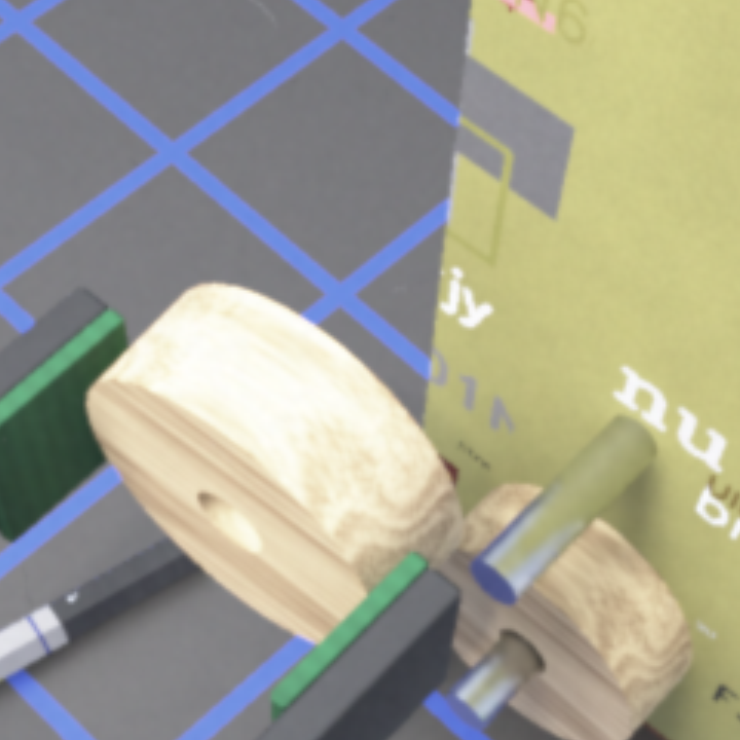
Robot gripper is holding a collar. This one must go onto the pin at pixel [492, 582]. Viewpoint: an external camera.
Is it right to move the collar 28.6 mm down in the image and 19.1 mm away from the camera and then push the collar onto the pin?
Not yet. Tilt the collar's rear end 3.9° up in the image, pivoting on its leading end. Then make that move, and guide it straight on.
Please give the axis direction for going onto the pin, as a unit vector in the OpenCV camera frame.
[0.67, -0.67, 0.33]
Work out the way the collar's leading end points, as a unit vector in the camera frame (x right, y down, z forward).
[0.62, -0.72, 0.31]
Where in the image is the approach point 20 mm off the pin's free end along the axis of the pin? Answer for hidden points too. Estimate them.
(390, 687)
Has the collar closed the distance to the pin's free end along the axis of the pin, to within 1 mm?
no
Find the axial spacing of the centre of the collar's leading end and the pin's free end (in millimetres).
10.5 mm
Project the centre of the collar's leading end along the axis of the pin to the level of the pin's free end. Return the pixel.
(378, 371)
